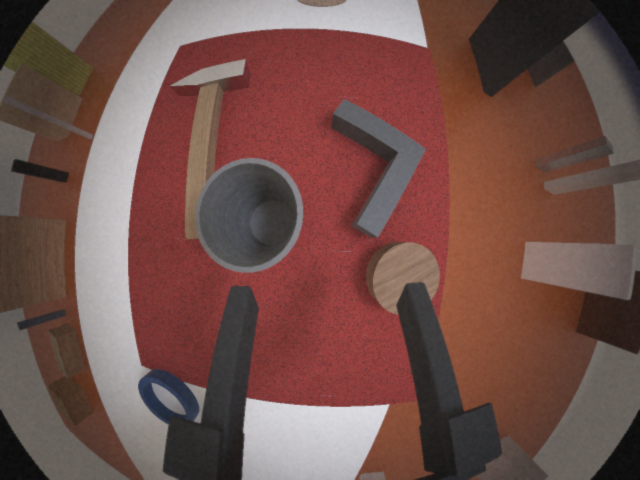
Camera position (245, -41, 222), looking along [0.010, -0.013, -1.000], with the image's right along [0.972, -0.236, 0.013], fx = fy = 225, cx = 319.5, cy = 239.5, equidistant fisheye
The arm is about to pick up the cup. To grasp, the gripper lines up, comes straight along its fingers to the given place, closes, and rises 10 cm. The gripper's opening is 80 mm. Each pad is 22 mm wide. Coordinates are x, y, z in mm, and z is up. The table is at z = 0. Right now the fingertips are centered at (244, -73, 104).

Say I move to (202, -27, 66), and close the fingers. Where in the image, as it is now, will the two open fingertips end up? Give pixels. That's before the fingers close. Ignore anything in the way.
(204, 234) and (309, 232)

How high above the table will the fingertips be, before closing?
66 mm

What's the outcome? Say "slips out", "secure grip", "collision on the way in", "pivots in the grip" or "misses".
secure grip

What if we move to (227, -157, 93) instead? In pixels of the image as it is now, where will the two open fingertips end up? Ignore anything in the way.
(275, 402) and (385, 398)

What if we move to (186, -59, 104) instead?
(168, 289) and (291, 295)

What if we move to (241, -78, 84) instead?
(261, 296) and (385, 294)

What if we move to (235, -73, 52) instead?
(262, 281) and (365, 280)

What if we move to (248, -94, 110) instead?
(270, 333) and (414, 326)

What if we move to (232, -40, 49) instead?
(249, 241) and (351, 240)

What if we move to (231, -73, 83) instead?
(246, 291) and (369, 291)

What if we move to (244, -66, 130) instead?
(236, 294) and (416, 291)
